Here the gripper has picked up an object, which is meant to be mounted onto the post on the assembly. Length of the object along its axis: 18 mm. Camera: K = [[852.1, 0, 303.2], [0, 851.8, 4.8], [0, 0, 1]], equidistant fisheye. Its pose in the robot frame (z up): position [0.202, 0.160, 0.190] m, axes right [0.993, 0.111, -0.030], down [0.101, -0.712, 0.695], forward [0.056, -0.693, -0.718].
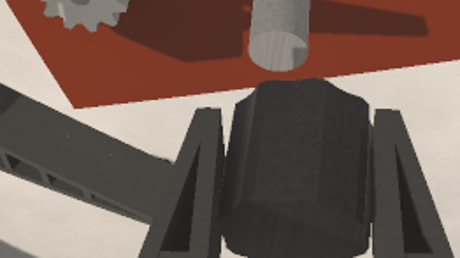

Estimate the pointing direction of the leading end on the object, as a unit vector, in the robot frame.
[0.05, 0.05, -1.00]
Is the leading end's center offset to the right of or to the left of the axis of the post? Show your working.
Leading end at (304, 119), post at (278, 51)
Gap along the axis ≈ 12.4 mm
Pushed straight on, it lands at (307, 50)
Its miss has a component of 29.1 px right
Scale that way ≈ 7.1 px/mm
Offset = 29.1 / 7.1 = 4.1 mm
Answer: right
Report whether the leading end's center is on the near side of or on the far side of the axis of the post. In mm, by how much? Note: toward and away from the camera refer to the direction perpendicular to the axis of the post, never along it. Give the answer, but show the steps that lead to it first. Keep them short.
Leading end at (304, 119), post at (278, 51)
Gap along the axis ≈ 12.4 mm
Pushed straight on, it lands at (307, 50)
Its miss has a component of 3.1 px to the near side
Scale that way ≈ 4.82 px/mm
Offset = 3.1 / 4.82 = 0.6 mm
Answer: 0.6 mm to the near side
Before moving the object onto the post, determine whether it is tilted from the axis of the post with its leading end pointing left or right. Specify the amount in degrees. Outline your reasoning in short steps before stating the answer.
Leading end at (304, 119)
10 mm back along its center line: (297, 184)
If it were straight, that would be at (302, 182)
The difference has a component of 4.4 px left
At about 8.08 px/mm, that's 4.4 / 8.08 = 0.5 mm
Its tail end leans asin(0.5 / 10) = 3° that way, so its leading end points right
Answer: 3° right
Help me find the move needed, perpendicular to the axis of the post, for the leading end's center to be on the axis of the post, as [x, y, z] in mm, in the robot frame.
[-4.0, -0.9, 0.0]
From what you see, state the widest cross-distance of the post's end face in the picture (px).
59
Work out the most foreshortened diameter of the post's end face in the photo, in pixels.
40
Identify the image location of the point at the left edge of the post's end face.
(248, 50)
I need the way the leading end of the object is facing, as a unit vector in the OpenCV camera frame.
[0.09, -0.73, 0.68]
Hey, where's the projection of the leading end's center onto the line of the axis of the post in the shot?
(273, 120)
